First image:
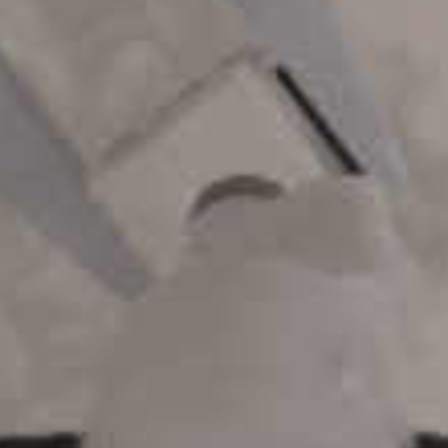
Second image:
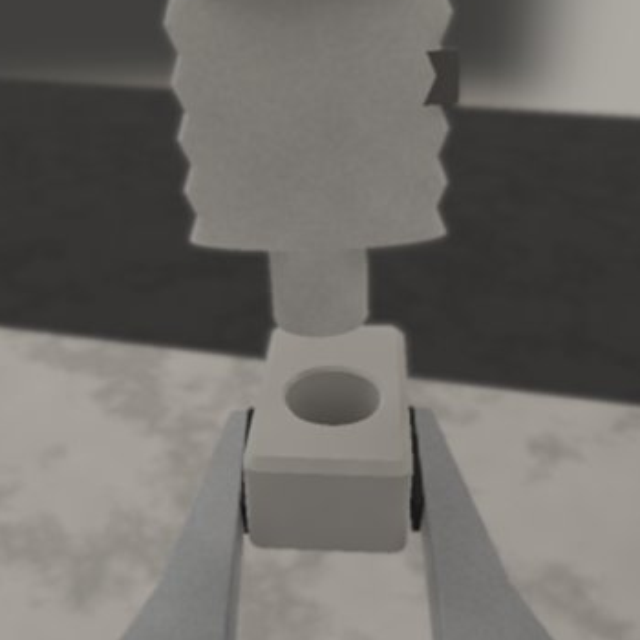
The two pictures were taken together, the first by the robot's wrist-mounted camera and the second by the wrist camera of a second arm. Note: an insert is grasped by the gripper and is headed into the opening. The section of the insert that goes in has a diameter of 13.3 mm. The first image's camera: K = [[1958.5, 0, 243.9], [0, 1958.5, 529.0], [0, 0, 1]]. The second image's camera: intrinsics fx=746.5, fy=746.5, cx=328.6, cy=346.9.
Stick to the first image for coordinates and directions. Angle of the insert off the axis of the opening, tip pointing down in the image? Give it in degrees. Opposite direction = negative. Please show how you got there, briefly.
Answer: Tip at [244, 256]
50 mm back along its center line: [244, 431]
If it were straight, that would be at [183, 399]
The difference has a component of 31.5 px down in the image
At about 11.69 px/mm, that's 31.5 / 11.69 = 2.7 mm
Its back end leans asin(2.7 / 50) = 3° that way, so its tip points up in the image
=> -3

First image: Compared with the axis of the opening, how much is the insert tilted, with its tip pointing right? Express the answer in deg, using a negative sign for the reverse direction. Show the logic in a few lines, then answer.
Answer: Tip at [244, 256]
50 mm back along its center line: [244, 431]
If it were straight, that would be at [183, 399]
The difference has a component of 60.1 px right
At about 12.2 px/mm, that's 60.1 / 12.2 = 4.9 mm
Its back end leans asin(4.9 / 50) = 6° that way, so its tip points left
=> -6

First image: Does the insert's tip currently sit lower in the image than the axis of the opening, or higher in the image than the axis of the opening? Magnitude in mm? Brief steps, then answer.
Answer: Tip at [244, 256], opening at [246, 240]
Gap along the axis ≈ 13.2 mm
Pushed straight in, it lands at [256, 228]
Its miss has a component of 12.0 px up in the image
Scale that way ≈ 8.86 px/mm
Offset = 12.0 / 8.86 = 1.4 mm
=> Higher, 1.4 mm

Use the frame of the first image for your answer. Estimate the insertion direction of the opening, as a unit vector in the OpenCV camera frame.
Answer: [0.10, -0.36, 0.93]

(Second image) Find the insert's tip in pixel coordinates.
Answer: [321, 318]

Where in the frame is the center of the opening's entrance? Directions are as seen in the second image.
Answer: [333, 393]

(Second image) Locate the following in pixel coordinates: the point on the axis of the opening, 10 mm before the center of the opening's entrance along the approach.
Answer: [333, 337]

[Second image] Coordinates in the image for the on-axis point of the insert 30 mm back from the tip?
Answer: [310, 96]

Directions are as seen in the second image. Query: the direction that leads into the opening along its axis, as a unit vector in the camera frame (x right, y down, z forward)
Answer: [0.00, 0.85, 0.53]

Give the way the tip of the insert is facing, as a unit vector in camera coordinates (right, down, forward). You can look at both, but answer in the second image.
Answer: [0.04, 0.90, 0.43]

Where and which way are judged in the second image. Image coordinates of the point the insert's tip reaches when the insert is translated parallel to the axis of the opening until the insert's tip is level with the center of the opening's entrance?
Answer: [321, 395]
